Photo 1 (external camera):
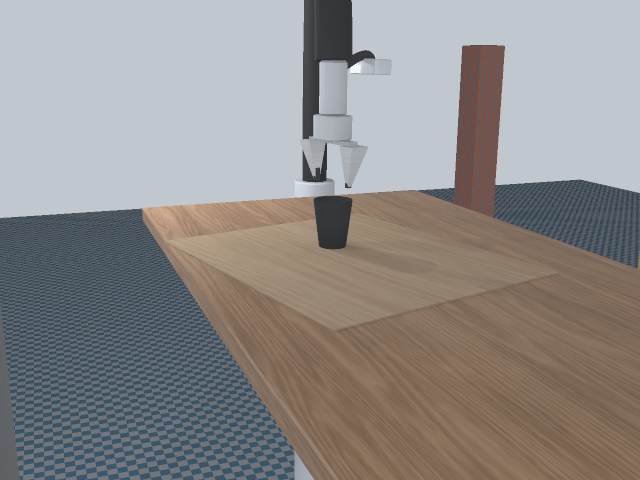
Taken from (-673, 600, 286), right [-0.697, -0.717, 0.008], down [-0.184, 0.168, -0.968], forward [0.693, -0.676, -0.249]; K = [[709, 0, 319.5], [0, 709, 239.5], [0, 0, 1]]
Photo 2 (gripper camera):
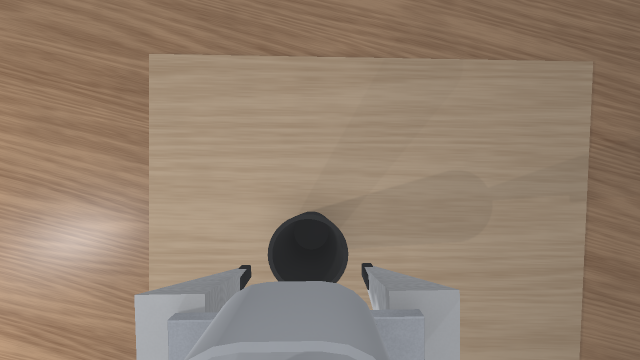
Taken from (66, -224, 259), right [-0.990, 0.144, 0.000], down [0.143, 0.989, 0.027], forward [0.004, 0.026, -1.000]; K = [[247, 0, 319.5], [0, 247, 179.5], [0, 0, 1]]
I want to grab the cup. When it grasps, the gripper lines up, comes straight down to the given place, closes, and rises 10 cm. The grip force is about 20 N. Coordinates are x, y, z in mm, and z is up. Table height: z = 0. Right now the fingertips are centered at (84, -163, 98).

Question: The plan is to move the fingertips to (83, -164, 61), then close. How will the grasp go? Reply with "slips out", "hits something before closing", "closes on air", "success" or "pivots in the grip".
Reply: success
